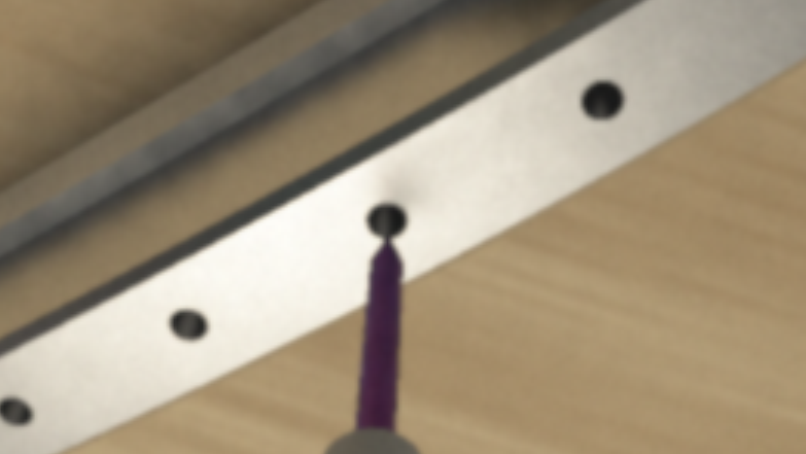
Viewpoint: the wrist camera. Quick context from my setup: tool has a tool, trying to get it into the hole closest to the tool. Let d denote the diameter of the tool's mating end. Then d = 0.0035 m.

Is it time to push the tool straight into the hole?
Yes. It's lined up and straight, so guide it straight in.

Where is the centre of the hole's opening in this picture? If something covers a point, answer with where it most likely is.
(386, 221)

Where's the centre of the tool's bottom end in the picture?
(388, 237)

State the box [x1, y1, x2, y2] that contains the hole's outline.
[365, 202, 408, 239]

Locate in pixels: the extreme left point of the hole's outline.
(365, 219)

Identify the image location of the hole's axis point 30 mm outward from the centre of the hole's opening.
(375, 393)

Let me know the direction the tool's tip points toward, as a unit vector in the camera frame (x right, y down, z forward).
[0.10, -0.30, 0.95]

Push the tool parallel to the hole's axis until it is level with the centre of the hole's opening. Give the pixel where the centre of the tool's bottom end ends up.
(389, 224)
